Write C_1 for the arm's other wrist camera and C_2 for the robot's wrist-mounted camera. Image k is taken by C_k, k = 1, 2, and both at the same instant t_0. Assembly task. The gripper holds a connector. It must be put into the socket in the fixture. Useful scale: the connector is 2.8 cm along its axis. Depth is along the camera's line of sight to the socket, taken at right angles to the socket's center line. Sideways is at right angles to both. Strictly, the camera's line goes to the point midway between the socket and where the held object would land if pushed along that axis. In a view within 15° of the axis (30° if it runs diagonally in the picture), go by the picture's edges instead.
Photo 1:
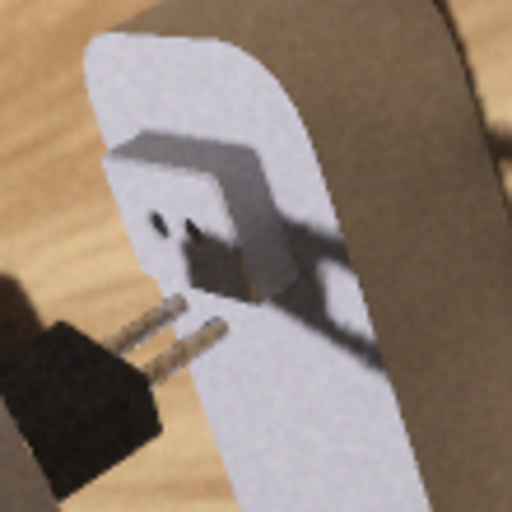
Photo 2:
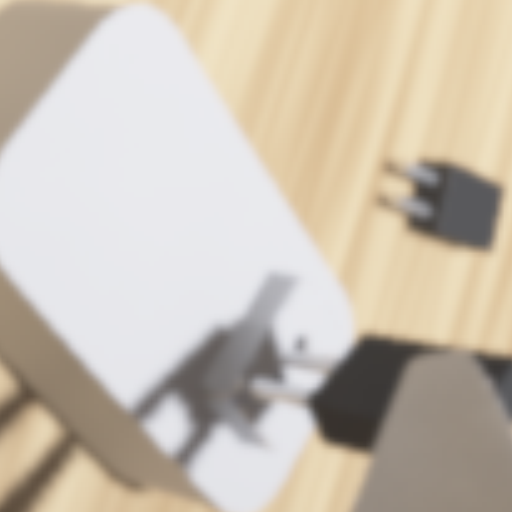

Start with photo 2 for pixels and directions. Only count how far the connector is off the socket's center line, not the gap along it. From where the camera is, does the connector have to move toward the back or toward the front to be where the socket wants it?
back
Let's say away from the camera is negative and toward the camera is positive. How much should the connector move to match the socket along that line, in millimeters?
-7.0 mm
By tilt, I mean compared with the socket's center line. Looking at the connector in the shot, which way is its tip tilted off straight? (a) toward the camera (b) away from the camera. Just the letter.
b
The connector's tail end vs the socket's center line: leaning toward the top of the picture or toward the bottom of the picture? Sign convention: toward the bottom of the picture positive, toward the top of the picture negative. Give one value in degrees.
-1
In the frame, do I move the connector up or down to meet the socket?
up
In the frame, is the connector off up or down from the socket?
down
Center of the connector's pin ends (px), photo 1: (201, 314)
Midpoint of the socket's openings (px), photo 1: (174, 230)
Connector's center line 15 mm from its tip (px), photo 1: (52, 414)
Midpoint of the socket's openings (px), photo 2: (291, 365)
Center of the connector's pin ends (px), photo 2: (270, 372)
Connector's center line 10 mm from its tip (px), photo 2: (348, 388)
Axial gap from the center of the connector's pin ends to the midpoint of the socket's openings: 2.5 mm
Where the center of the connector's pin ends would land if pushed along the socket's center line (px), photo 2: (251, 367)
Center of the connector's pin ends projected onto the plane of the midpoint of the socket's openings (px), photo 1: (225, 299)
